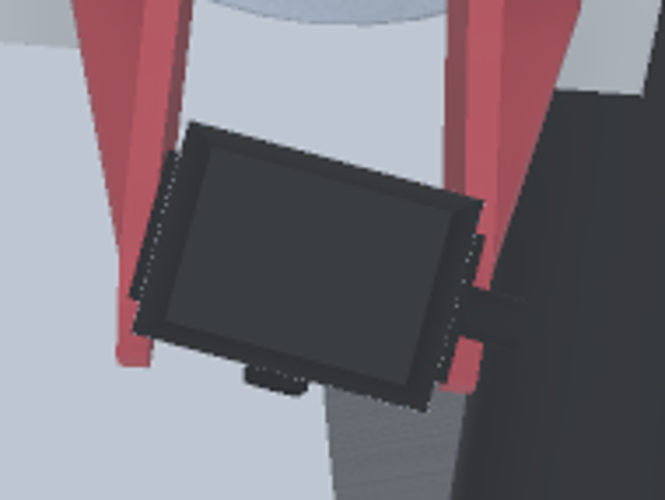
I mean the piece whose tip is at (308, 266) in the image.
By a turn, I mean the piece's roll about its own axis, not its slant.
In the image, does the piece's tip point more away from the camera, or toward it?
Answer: Toward

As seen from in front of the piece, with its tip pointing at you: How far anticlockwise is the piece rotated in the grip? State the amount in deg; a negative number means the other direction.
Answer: -11

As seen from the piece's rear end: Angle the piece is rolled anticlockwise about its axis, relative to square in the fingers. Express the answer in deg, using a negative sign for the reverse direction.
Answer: 11

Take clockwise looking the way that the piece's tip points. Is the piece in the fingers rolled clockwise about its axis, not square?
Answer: No

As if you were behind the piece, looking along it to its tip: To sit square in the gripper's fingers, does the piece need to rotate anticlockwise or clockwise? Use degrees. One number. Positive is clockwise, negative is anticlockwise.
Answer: 11
